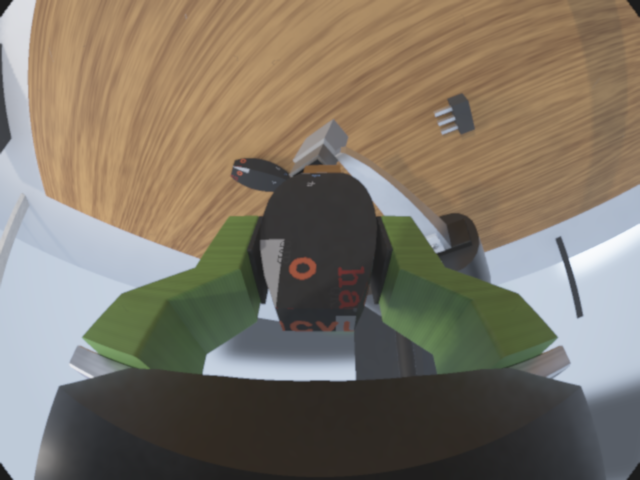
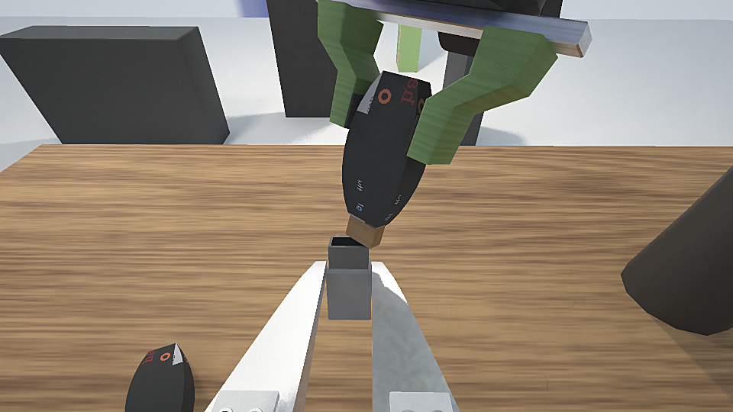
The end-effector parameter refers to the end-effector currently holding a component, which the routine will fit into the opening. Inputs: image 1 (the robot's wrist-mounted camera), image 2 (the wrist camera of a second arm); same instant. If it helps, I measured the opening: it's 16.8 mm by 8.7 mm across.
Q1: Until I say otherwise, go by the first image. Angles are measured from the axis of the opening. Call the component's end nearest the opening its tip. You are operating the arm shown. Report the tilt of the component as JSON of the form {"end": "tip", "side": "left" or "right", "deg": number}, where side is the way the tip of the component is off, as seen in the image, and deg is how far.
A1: {"end": "tip", "side": "left", "deg": 7}
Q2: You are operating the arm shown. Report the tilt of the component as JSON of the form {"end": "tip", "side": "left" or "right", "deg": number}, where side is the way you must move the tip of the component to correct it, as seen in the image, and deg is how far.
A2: {"end": "tip", "side": "right", "deg": 7}
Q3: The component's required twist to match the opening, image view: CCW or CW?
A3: CCW
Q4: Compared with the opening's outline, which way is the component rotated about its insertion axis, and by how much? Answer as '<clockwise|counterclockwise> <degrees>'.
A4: clockwise 38
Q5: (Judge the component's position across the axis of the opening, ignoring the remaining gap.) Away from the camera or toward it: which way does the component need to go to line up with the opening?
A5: away
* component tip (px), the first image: (322, 172)
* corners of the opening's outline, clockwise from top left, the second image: (332, 237), (366, 237), (365, 245), (331, 245)
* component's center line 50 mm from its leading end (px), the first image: (319, 244)
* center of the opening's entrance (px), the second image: (348, 241)
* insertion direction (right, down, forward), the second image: [0.00, 0.92, 0.40]
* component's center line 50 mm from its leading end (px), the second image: (389, 139)
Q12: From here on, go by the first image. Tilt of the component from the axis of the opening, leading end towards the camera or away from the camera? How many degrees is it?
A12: away, 12°
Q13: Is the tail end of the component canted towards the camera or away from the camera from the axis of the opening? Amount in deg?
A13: towards, 12°
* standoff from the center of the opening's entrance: 2.0 mm
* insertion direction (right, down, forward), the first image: [0.20, -0.74, 0.64]
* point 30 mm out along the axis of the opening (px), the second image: (347, 183)
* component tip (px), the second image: (362, 239)
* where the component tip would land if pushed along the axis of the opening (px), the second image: (362, 243)
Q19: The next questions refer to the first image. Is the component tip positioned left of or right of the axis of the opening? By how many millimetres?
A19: right, 5.0 mm
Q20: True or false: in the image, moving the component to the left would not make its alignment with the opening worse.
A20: True
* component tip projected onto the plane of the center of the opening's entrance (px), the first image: (323, 170)
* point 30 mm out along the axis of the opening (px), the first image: (292, 215)
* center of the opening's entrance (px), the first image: (310, 173)
